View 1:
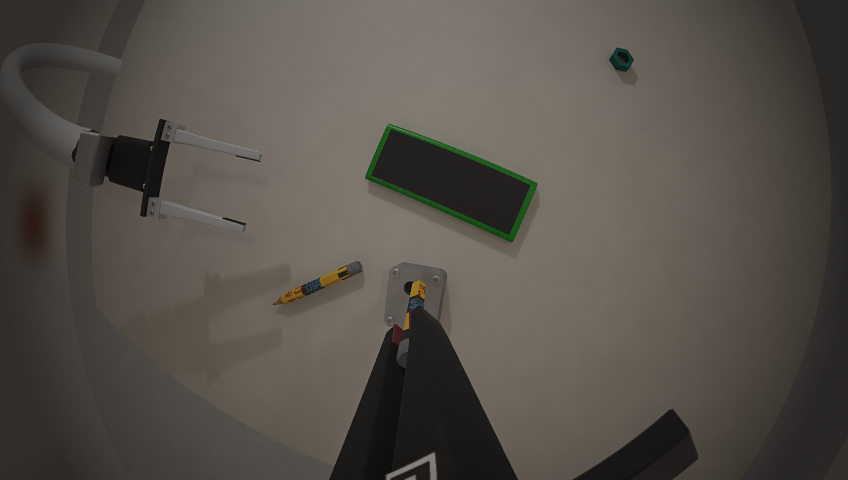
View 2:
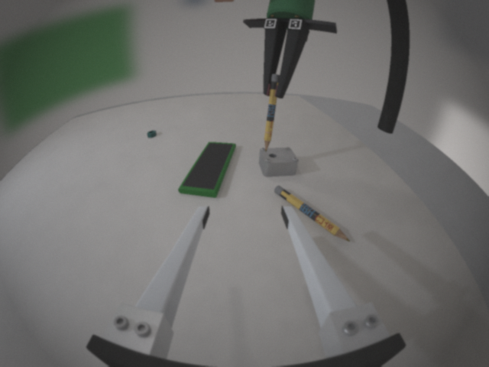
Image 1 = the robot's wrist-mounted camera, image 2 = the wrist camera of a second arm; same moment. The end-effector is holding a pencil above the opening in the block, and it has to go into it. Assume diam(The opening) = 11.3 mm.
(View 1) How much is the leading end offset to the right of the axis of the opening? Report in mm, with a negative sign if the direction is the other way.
7.6
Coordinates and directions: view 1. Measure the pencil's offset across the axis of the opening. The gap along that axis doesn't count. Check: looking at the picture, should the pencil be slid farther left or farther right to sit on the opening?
Farther left
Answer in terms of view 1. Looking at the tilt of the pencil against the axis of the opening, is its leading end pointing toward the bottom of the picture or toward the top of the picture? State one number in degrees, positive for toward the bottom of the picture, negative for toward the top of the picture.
-7
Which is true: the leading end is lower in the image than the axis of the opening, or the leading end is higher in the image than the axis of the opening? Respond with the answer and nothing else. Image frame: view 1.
higher
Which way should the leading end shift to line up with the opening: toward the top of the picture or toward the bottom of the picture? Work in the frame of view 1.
down
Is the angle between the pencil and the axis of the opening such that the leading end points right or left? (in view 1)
left
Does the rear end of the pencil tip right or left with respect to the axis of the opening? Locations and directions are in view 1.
right
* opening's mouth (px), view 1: (410, 288)
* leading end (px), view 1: (419, 279)
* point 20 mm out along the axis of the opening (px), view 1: (404, 294)
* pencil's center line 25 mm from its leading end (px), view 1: (418, 290)
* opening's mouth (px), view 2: (272, 155)
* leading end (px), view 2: (265, 152)
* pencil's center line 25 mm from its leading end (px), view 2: (268, 135)
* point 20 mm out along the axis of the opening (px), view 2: (274, 143)
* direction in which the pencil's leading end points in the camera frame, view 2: [-0.10, 0.89, 0.45]
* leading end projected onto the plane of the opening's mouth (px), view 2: (265, 153)
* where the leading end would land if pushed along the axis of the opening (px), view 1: (420, 278)
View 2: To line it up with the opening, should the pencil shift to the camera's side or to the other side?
the camera's side
